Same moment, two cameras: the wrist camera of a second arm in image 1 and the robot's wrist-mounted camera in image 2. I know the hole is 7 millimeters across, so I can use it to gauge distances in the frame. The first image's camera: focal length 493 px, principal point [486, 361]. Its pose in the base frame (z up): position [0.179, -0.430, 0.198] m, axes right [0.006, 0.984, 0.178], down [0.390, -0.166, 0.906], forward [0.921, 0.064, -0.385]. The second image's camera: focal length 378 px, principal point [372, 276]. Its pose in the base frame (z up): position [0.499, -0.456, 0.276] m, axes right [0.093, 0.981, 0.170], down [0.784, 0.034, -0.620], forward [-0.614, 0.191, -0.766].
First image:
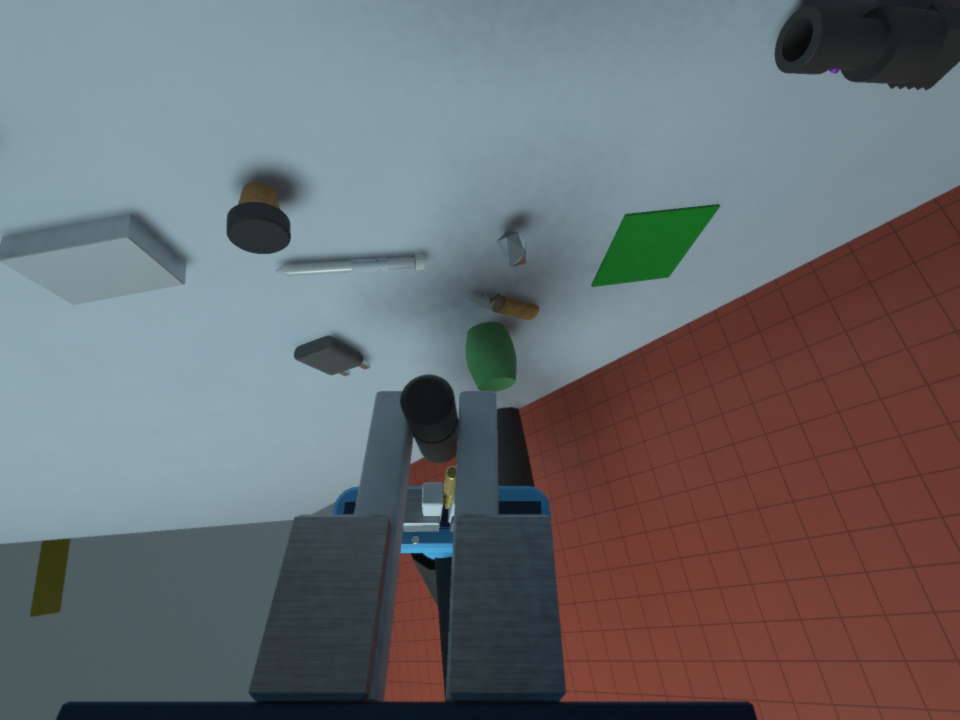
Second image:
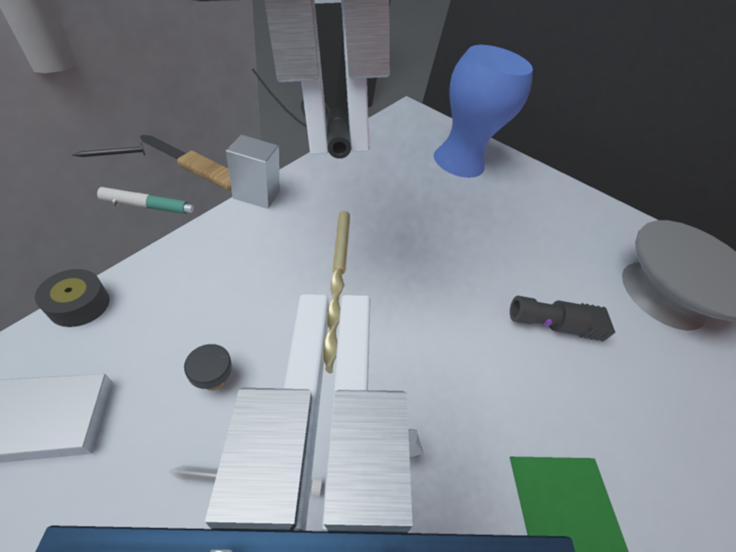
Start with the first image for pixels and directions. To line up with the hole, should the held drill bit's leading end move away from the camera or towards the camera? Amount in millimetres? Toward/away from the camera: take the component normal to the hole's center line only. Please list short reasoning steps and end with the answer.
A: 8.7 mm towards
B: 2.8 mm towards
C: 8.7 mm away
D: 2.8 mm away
The first image: leading end at [452, 472], hole at [439, 442]
The second image: leading end at [344, 214], hole at [339, 148]
Let g be the gap along the axis, d the offset away from the first image's camera, and s the offset to the right in the first image
s ≈ 1.4 mm
In the first image it looks 12.8 mm out along the axis: 0.3 g - 0.95 d + 0.02 s = 12.8
In the second image it looks 28.3 mm out along the axis: 0.5 g + 0.83 d + 0.23 s = 28.3
Solving: g = 51.4 mm, d = 2.8 mm
=> B

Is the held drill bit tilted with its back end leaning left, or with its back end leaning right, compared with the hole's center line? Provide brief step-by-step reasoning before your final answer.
Leading end at [452, 472]
50 mm back along its center line: [448, 495]
If it were straight, that would be at [459, 496]
The difference has a component of 9.8 px left
At about 2.09 px/mm, that's 9.8 / 2.09 = 4.7 mm
Its back end leans asin(4.7 / 50) = 5° that way, so its leading end points right
=> Left

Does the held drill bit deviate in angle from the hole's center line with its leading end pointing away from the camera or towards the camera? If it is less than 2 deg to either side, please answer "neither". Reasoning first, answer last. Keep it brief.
Leading end at [452, 472]
50 mm back along its center line: [448, 495]
If it were straight, that would be at [459, 496]
The difference has a component of 4.6 px away from the camera
At about 2.09 px/mm, that's 4.6 / 2.09 = 2.2 mm
Its back end leans asin(2.2 / 50) = 3° that way, so its leading end points towards the camera
=> Towards

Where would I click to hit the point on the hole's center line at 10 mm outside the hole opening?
[442, 451]

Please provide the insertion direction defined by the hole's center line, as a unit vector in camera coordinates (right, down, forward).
[0.00, -0.44, -0.90]

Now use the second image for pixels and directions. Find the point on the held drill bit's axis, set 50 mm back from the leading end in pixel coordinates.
[335, 305]

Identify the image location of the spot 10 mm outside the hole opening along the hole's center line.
[340, 158]

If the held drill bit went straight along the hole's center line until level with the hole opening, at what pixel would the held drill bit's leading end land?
[340, 153]

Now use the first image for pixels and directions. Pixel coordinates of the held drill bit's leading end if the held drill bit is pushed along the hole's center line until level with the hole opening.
[442, 432]
